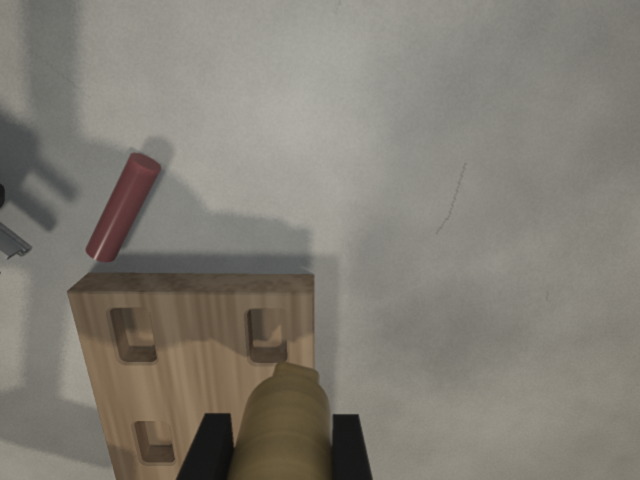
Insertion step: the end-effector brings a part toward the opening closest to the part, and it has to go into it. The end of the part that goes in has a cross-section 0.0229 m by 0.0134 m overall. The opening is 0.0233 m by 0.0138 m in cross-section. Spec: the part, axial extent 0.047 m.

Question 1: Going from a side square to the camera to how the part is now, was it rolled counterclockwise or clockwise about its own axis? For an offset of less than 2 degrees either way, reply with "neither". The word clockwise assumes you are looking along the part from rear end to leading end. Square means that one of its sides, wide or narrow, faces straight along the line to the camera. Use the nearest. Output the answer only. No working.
Clockwise
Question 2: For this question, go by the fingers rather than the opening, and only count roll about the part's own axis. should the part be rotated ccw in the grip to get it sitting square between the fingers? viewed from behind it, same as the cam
yes
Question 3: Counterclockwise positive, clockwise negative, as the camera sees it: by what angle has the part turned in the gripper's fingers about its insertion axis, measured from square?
-16°
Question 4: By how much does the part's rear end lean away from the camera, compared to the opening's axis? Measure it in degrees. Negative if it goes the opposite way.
-5
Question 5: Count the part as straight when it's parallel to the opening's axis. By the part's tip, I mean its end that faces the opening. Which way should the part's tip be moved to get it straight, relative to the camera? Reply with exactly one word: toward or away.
toward
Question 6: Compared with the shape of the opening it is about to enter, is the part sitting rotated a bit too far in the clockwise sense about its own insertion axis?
Yes
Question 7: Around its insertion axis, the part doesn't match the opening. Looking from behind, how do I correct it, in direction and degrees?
Counter-clockwise by 16°
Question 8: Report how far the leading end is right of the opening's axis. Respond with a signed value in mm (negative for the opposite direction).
10
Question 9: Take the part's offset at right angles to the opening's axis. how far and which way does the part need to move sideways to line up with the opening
10 mm left
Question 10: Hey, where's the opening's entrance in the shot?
[267, 338]
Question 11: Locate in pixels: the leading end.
[289, 394]
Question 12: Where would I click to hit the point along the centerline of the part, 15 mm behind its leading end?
[285, 431]
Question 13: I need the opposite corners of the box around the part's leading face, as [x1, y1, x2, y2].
[260, 359, 319, 427]
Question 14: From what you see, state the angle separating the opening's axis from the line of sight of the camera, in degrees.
37
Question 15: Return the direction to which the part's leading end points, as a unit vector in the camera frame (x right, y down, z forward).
[0.00, -0.29, 0.96]
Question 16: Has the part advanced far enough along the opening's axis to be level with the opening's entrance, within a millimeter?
No
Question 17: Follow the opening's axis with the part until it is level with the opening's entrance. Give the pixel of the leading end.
[294, 343]
